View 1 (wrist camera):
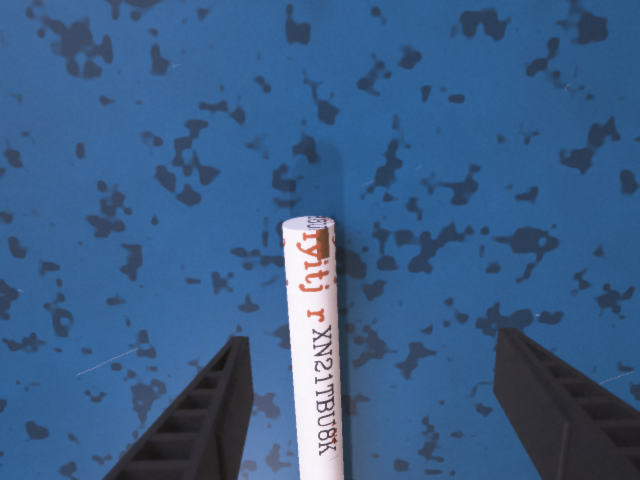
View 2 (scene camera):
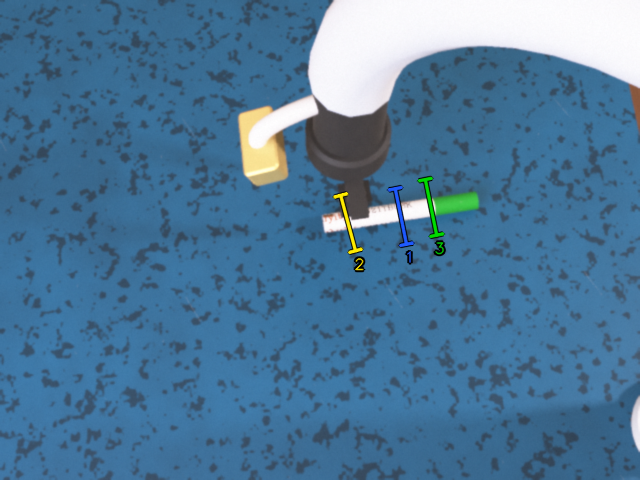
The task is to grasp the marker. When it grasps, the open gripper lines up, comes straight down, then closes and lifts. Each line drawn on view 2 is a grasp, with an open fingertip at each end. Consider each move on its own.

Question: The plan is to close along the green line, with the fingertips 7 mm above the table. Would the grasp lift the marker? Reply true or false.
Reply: true

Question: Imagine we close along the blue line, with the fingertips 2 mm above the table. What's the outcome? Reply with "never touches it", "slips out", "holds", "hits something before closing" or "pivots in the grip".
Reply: holds
